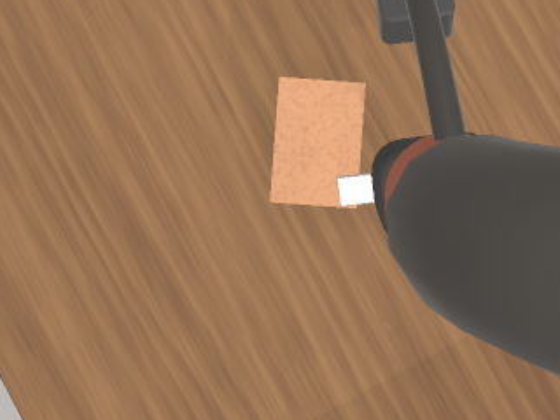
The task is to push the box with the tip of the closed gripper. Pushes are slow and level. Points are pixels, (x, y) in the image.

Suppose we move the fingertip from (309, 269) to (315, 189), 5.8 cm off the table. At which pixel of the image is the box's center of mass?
(319, 145)

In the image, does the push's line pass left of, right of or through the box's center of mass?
Through it

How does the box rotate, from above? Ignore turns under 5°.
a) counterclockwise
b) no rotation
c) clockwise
b
